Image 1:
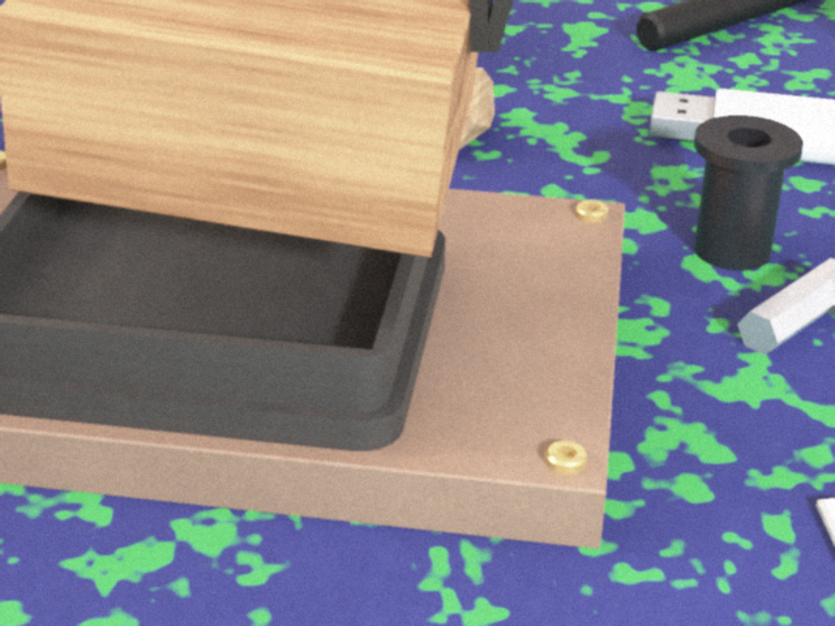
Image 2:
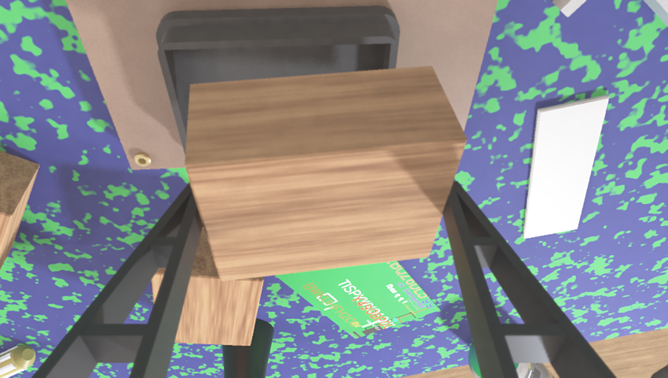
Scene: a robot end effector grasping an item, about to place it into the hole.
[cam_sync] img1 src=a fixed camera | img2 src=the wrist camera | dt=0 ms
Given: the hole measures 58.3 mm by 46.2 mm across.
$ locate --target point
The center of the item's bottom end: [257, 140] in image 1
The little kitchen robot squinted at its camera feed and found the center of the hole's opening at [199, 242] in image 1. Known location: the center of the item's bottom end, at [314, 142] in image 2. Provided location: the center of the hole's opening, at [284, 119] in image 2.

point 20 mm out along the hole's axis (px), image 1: [191, 116]
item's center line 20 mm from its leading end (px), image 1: [261, 11]
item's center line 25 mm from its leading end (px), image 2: [328, 217]
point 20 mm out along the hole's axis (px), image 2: [283, 165]
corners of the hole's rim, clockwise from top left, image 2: [164, 50], [391, 43], [377, 172], [198, 180]
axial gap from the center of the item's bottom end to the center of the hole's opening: 15 mm
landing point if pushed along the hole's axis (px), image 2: [312, 108]
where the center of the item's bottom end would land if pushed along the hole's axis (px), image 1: [261, 235]

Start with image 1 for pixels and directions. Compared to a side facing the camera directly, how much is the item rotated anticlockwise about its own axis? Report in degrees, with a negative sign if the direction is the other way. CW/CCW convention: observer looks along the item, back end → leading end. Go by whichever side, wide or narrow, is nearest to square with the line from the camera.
-13

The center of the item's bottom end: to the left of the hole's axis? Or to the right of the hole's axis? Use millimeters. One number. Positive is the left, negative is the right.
-9

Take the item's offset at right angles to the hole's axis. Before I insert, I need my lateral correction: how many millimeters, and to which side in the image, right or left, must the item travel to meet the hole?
9 mm, left

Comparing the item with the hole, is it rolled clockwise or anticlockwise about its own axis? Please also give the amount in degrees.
0°

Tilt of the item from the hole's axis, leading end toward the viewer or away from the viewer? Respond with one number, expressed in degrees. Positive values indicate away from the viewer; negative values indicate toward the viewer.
6

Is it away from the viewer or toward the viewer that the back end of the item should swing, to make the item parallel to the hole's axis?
away

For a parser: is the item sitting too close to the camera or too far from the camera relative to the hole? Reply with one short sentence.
It is too far from the camera.

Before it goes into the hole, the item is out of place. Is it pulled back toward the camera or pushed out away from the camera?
Pushed out
